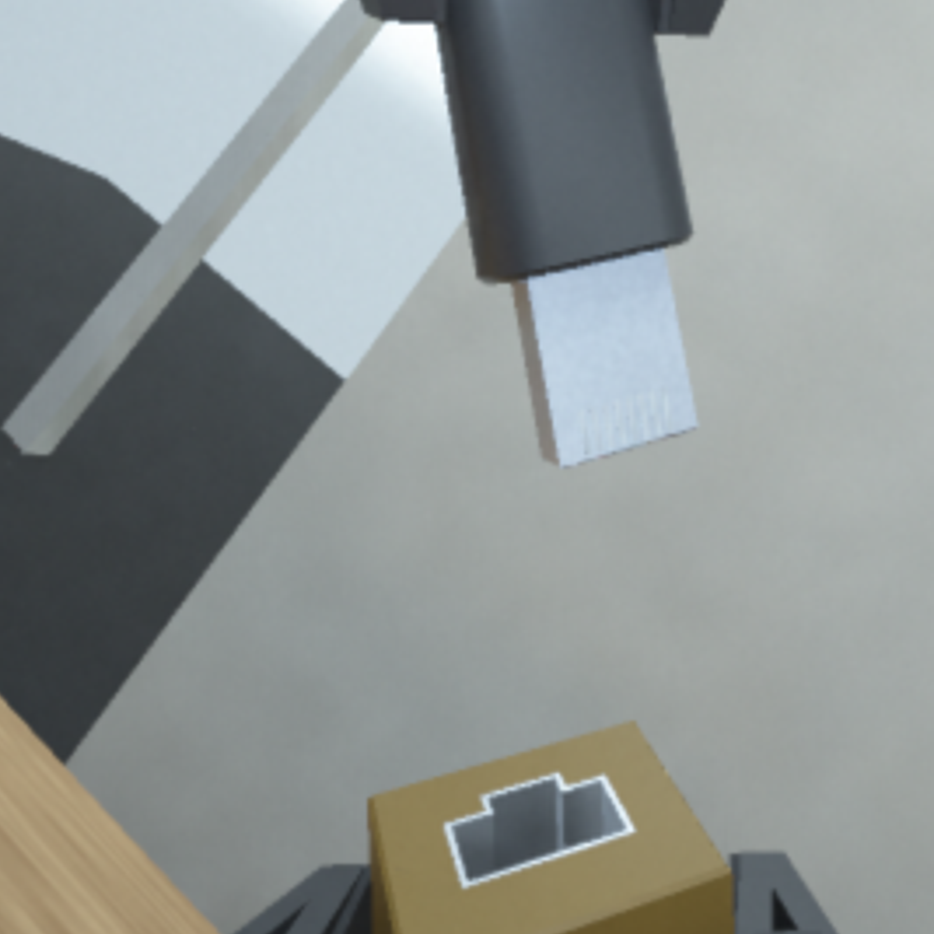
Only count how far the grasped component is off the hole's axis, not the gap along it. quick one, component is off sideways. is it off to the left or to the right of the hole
to the right
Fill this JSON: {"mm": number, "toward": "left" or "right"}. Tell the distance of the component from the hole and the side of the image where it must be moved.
{"mm": 8, "toward": "left"}
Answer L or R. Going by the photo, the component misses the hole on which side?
R
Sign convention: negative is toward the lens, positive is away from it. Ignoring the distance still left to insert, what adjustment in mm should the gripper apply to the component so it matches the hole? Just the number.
-3
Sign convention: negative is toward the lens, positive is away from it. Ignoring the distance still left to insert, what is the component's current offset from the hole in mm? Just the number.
3
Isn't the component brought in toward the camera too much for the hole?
No
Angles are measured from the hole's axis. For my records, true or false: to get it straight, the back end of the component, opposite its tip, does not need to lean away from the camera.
True
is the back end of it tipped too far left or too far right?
left
